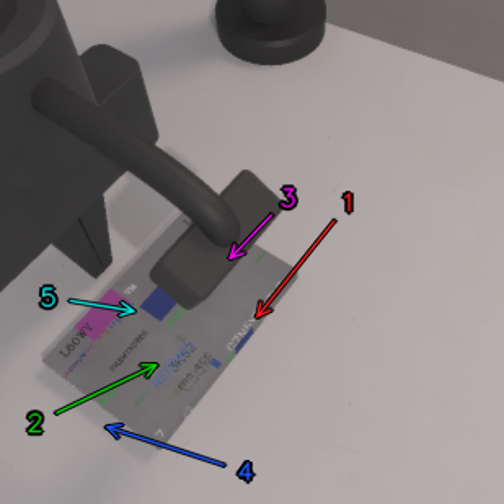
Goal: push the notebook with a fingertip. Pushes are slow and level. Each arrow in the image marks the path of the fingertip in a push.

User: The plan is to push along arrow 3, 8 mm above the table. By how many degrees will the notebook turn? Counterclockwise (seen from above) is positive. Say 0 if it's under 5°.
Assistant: 0
